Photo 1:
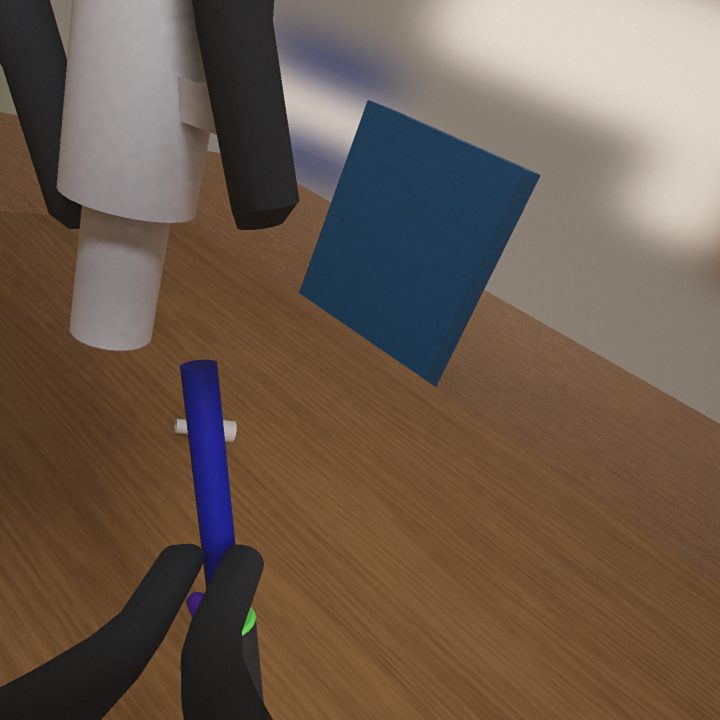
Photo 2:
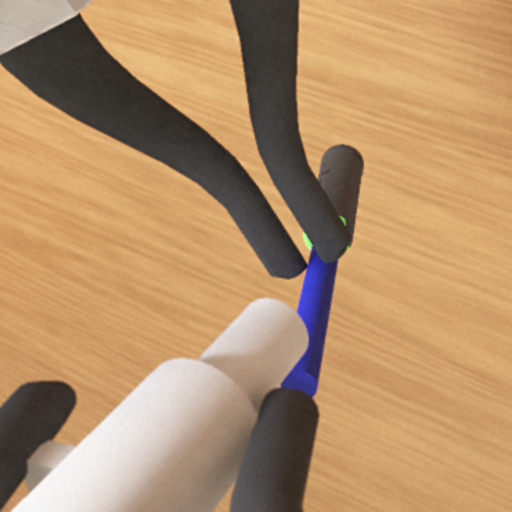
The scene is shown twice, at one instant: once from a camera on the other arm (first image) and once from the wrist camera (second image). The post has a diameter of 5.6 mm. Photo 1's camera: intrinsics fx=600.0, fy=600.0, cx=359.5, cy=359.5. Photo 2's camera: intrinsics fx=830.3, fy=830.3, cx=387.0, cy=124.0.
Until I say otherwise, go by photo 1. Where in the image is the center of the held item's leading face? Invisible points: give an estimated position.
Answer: [111, 334]

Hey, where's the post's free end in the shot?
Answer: [198, 364]

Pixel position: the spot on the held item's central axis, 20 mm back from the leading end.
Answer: [132, 177]

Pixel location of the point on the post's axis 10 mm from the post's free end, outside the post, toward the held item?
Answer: [191, 300]

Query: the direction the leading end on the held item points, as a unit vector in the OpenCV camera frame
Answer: [-0.28, 0.87, 0.40]

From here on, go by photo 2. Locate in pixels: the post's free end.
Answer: [298, 386]

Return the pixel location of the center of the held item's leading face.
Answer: [276, 328]

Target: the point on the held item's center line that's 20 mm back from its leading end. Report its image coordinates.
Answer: [190, 429]

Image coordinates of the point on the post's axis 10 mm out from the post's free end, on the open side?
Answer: [289, 433]

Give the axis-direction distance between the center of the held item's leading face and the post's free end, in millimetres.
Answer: 8

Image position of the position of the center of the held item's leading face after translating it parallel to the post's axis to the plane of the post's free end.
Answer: [286, 294]

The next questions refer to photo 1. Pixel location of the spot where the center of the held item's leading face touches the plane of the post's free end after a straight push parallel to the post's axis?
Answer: [120, 397]

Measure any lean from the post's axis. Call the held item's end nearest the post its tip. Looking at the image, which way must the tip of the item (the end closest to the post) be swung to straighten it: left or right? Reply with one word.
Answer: right

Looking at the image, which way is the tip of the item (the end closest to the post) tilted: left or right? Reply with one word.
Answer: left

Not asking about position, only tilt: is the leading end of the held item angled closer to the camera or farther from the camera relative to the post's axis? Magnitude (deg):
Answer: 14° farther

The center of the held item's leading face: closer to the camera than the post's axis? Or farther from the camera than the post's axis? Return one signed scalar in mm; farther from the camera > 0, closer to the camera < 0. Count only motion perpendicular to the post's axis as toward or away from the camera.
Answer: -12

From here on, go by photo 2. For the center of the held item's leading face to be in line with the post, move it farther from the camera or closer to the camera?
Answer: farther

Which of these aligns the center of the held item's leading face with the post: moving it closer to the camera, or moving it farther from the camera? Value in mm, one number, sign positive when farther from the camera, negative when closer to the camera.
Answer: 15
